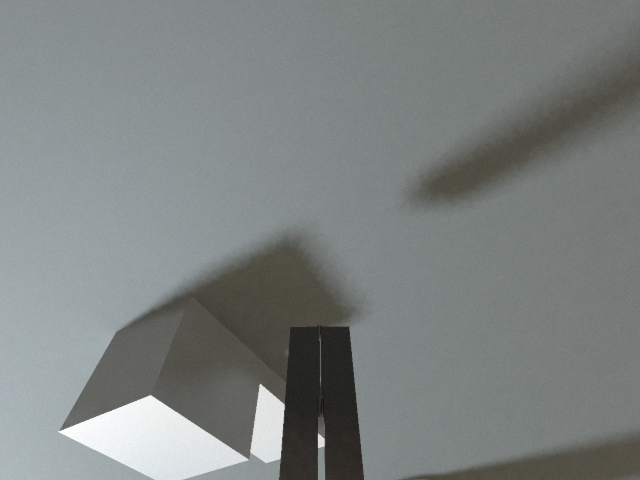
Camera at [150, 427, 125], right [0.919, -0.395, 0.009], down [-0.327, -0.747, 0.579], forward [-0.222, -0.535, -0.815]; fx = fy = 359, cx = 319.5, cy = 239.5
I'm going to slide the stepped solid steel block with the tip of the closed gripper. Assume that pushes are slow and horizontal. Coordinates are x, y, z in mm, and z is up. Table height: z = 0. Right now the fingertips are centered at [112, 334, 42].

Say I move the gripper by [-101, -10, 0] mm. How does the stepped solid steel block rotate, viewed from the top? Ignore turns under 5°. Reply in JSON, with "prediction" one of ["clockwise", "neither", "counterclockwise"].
{"prediction": "counterclockwise"}

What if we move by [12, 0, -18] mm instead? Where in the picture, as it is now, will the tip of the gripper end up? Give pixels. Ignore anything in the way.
[347, 290]

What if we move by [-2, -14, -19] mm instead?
[328, 321]

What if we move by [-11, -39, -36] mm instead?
[330, 331]
